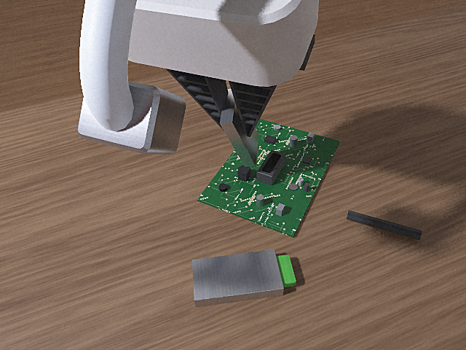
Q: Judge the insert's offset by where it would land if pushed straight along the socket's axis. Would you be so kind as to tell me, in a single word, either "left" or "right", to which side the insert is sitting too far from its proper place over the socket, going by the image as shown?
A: left
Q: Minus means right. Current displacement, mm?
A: 13.2 mm
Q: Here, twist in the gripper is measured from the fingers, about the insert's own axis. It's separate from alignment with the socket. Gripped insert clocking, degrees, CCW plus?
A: +15°
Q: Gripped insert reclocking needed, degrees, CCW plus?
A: -15°
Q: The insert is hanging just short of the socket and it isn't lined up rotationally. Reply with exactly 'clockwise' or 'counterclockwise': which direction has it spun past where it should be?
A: counterclockwise
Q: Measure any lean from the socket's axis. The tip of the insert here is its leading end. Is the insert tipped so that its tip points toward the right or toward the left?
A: Its tip points toward the right.
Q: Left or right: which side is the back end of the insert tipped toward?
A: Left
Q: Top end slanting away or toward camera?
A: toward
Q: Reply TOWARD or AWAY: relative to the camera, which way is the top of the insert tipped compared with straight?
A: TOWARD
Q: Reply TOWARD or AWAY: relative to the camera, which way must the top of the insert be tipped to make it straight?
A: AWAY
